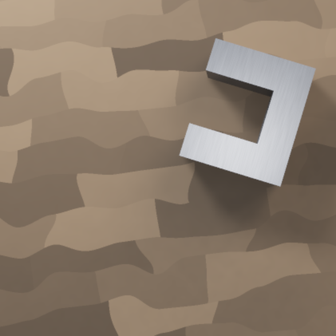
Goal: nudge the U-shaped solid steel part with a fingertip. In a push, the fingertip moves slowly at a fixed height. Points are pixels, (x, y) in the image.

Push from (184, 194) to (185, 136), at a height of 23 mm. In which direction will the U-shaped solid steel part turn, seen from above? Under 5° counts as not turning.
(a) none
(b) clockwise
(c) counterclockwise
b
